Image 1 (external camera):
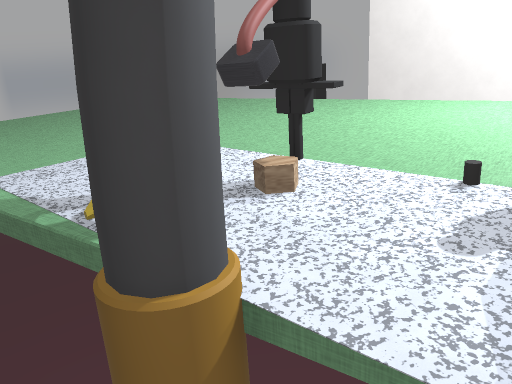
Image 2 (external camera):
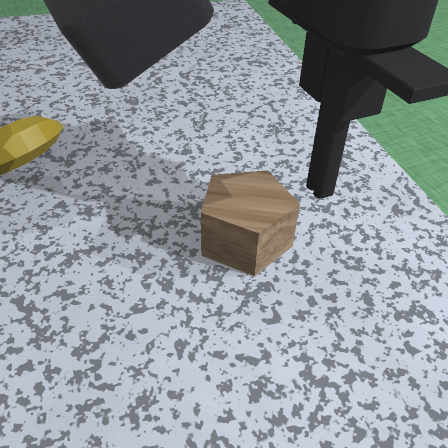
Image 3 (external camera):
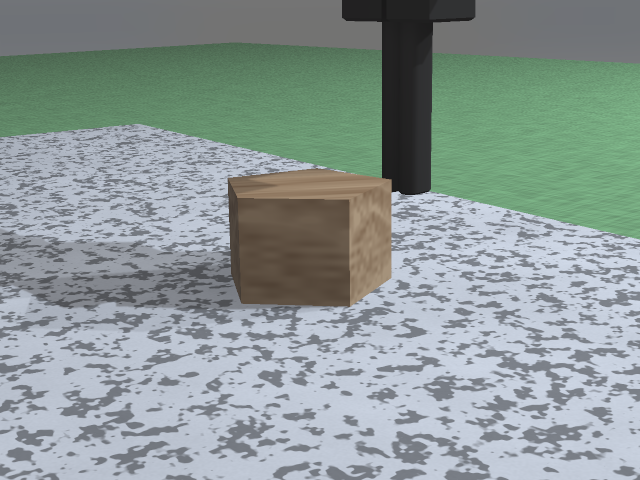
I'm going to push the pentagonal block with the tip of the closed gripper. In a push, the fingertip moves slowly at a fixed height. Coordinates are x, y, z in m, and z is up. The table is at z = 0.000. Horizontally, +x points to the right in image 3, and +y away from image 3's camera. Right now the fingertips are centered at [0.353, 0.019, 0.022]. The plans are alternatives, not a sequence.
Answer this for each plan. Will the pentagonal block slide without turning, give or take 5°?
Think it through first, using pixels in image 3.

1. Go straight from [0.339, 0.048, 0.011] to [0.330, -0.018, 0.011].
Center of mass: [305, 234]
Path: [360, 206] to [338, 254]
Looking along the push, its line passes 0.010 m left of the center of mass.
Pushing on the left turns it clockwise.
Answer: No.

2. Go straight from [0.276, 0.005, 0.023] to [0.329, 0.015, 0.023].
Center of mass: [305, 234]
Path: [163, 200] to [334, 192]
Looking along the push, its line passes 0.024 m left of the center of mass.
Pushing on the left turns it clockwise.
Answer: No.

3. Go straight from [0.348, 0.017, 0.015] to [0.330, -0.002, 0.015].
Center of mass: [305, 234]
Path: [392, 212] to [337, 226]
The line of the push goes through the center of mass.
That leaves almost no lever to turn it.
Answer: Yes.

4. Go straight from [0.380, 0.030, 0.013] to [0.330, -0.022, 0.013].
Center of mass: [305, 234]
Path: [482, 208] to [337, 250]
Looking along the push, its line passes 0.014 m left of the center of mass.
Pushing on the left turns it clockwise.
Answer: No.

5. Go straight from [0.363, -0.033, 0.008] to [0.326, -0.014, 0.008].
Center of mass: [305, 234]
Path: [457, 275] to [323, 259]
The line of the push goes through the center of mass.
That leaves almost no lever to turn it.
Answer: Yes.

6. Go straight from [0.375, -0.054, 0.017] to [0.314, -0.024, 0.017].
Center of mass: [305, 234]
Path: [516, 263] to [282, 238]
Looking along the push, its line passes 0.014 m left of the center of mass.
Pushing on the left turns it clockwise.
Answer: No.
